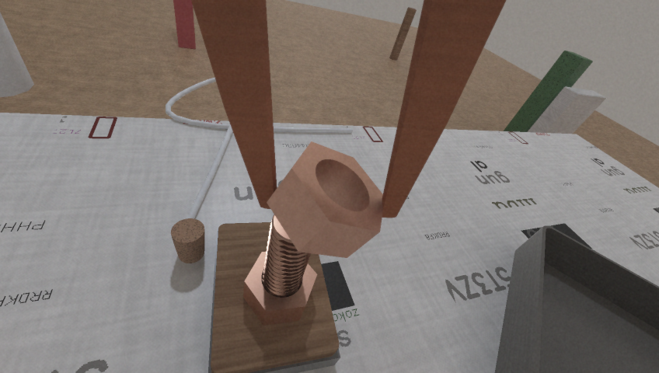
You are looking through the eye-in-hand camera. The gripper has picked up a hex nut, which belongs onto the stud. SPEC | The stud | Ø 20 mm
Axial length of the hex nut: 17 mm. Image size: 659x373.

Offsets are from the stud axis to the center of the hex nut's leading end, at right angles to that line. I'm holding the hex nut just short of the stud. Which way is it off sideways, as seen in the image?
Right.
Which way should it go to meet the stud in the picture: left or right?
Left
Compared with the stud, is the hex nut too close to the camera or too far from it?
Too close
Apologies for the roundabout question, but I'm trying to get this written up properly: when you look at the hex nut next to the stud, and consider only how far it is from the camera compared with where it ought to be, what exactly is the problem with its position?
It's too close to the camera
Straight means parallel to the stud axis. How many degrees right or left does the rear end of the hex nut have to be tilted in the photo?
20° left.
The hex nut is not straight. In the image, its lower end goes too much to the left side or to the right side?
left
